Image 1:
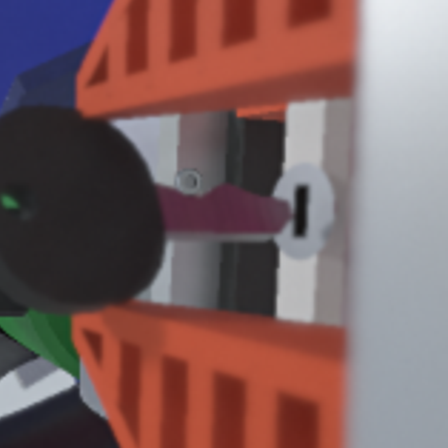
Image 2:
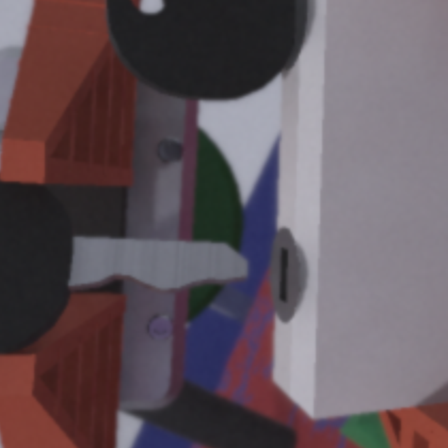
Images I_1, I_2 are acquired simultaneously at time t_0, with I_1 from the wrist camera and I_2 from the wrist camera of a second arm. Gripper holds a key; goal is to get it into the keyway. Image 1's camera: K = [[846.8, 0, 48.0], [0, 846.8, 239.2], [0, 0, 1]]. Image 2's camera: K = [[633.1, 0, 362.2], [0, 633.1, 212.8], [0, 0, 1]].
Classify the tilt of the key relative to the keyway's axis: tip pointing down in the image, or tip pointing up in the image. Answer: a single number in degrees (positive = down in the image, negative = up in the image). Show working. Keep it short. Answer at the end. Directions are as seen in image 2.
Tip at [246, 271]
20 mm back along its center line: [80, 265]
If it were straight, that would be at [77, 275]
The difference has a component of 9.5 px up in the image
At about 8.43 px/mm, that's 9.5 / 8.43 = 1.1 mm
Its tail end leans asin(1.1 / 20) = 3° that way, so its tip points down in the image
So: 3
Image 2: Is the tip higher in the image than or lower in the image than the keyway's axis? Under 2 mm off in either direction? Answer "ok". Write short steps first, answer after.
Tip at [246, 271], keyway at [284, 274]
Gap along the axis ≈ 4.3 mm
Pushed straight in, it lands at [278, 270]
Its miss has a component of 4.6 px up in the image
Scale that way ≈ 7.66 px/mm
Offset = 4.6 / 7.66 = 0.6 mm
So: ok
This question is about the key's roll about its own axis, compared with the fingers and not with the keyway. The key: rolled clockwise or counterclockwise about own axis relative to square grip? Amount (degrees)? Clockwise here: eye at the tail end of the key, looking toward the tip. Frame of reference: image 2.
counterclockwise, 22 degrees
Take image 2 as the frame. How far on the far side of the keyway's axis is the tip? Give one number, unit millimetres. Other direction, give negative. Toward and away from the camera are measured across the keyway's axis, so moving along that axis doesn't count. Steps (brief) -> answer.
Image 2: tip at [246, 271], keyway at [284, 274]
Image 1: tip at [284, 212], keyway at [301, 211]
Let g be the gap along the axis, d the offset away from image 2's camera, and s the offset downward in image 2
s ≈ -0.6 mm
In image 2 it looks 4.8 mm out along the axis: 0.95 g + 0.3 d = 4.8
In image 1 it looks 2.0 mm out along the axis: 0.78 g - 0.61 d + 0.11 s = 2.0
Solving: g = 4.4 mm, d = 2.2 mm
So: 2.2
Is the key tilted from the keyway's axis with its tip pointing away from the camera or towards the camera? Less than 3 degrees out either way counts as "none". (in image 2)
towards
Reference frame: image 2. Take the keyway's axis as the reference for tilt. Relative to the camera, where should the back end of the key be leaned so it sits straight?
Toward the camera
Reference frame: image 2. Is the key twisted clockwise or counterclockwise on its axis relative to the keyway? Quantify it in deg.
counterclockwise, 22 degrees
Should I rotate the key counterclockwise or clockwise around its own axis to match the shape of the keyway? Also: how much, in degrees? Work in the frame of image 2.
clockwise, 22 degrees
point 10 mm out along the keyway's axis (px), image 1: [234, 207]
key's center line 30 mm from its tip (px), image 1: [80, 208]
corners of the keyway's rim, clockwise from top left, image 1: [295, 184], [310, 184], [307, 238], [292, 237]
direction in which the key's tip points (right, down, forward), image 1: [0.85, 0.00, 0.52]
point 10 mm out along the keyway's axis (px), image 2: [205, 276]
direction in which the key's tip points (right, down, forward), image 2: [0.96, 0.06, 0.27]
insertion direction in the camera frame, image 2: [0.91, 0.01, 0.42]
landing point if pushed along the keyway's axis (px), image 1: [312, 213]
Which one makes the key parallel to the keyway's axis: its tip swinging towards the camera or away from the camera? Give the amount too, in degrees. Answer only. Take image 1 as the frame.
towards, 10 degrees
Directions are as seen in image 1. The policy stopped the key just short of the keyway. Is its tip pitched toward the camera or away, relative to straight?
Its tip is pitched away from the camera.
